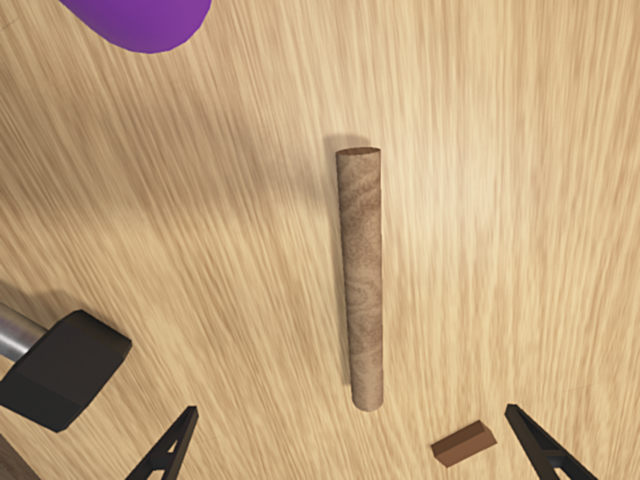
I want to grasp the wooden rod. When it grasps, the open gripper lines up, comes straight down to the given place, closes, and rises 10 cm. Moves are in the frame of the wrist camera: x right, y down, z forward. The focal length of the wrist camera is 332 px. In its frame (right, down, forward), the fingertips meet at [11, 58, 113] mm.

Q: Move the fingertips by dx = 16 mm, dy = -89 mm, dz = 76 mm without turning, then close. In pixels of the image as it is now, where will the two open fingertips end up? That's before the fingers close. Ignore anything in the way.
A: [274, 187] and [459, 185]

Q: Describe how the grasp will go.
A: It's held firmly, and lifts cleanly.

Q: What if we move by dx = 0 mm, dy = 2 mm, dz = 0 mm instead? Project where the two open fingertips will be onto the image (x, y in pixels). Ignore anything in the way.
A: [198, 417] and [506, 415]

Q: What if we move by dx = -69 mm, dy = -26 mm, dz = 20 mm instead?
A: [43, 320] and [304, 318]

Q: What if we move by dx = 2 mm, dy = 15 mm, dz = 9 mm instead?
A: [210, 439] and [496, 437]
